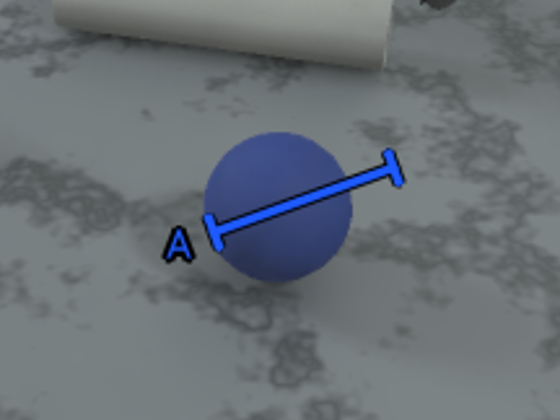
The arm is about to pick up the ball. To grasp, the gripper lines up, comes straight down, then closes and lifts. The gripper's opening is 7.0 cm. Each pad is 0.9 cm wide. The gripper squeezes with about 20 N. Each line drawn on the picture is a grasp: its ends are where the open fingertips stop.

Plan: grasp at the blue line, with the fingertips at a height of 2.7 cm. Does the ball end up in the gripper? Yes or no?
Yes
